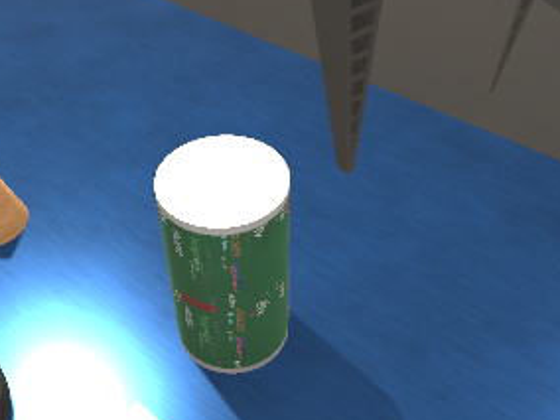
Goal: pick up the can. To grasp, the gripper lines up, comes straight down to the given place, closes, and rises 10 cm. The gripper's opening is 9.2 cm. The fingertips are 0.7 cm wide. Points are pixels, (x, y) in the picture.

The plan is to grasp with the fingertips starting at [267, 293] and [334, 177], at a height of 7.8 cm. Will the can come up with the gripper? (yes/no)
no
